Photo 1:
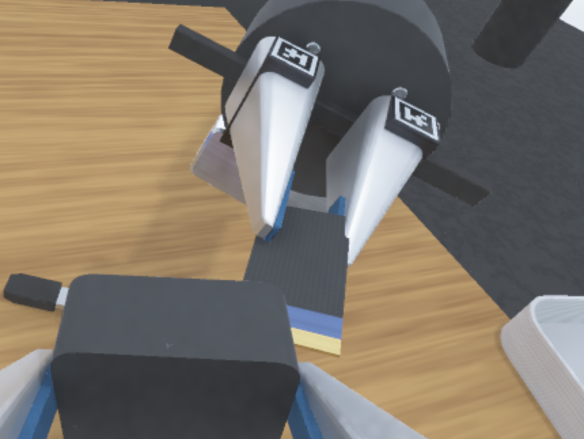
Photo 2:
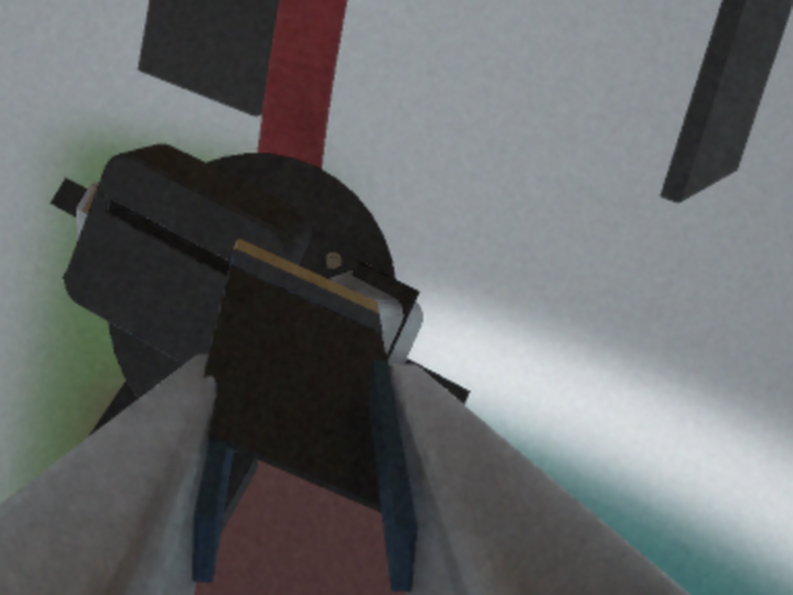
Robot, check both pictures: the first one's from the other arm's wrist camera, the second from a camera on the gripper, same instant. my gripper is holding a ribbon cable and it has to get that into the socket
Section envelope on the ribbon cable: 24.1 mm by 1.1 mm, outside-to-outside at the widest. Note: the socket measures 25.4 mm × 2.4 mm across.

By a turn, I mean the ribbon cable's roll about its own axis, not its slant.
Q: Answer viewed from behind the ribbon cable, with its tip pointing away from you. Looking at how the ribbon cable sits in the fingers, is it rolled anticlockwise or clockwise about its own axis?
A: Clockwise
